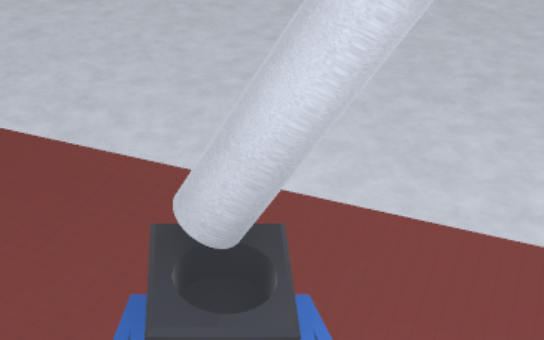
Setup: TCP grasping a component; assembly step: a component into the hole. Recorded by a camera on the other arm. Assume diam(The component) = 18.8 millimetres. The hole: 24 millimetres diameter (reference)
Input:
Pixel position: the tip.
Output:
(208,217)
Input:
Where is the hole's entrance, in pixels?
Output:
(224,275)
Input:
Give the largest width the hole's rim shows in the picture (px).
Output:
105 px
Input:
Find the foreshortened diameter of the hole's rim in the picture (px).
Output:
72 px
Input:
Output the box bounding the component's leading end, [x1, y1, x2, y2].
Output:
[172, 187, 242, 248]
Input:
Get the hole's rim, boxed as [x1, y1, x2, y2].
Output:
[172, 241, 277, 313]
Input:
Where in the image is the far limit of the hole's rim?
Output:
(225,241)
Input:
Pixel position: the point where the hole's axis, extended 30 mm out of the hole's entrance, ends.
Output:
(230,166)
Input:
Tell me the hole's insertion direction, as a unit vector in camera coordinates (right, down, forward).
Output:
[0.00, 0.69, 0.72]
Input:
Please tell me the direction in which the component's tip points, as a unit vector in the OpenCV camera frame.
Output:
[-0.45, 0.55, 0.71]
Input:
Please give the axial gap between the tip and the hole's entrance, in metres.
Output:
0.0044 m
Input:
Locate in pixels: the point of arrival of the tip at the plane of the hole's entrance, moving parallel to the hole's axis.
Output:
(207,231)
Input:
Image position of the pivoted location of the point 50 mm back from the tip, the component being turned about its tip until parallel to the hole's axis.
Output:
(213,11)
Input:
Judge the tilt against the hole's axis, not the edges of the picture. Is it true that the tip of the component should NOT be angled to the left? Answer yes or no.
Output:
yes
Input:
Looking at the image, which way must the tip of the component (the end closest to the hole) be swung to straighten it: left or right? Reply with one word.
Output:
right
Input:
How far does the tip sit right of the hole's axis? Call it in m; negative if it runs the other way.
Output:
-0.0044
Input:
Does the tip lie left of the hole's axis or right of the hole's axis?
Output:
Left
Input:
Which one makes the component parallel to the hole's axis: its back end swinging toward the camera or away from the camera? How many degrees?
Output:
Away, 4°
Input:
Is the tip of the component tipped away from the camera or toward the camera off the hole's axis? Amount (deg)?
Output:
Away, 4°
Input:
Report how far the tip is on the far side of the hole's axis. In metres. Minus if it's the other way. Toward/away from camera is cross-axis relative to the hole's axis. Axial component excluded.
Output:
0.0152
